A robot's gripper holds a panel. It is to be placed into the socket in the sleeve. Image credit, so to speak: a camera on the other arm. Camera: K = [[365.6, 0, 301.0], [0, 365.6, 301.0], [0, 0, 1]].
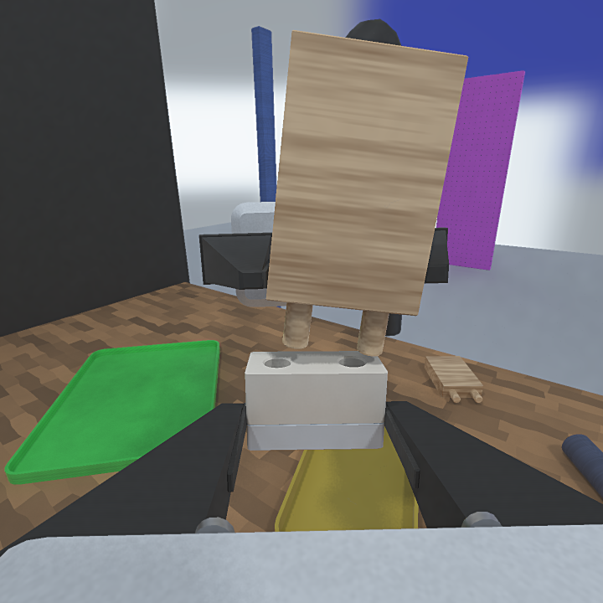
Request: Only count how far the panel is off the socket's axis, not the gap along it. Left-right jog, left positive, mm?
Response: 5 mm
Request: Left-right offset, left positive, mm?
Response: -5 mm
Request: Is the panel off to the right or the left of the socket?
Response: It's off to the right.
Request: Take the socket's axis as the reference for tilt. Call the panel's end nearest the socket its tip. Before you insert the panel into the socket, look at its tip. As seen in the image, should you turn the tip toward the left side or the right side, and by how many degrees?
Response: The right side, 6 degrees
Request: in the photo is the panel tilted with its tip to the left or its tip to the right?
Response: left
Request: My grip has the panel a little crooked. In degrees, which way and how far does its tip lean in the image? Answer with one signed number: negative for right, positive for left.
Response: 6°
